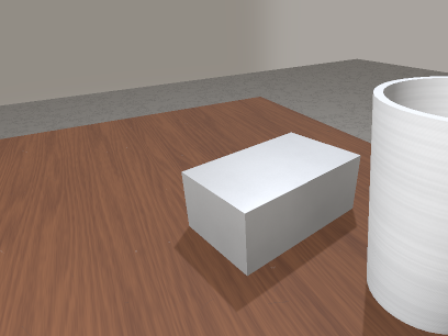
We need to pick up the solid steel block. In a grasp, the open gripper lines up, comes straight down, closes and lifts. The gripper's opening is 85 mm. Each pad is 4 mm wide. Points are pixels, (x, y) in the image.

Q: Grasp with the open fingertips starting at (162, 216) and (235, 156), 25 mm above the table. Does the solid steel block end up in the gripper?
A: No
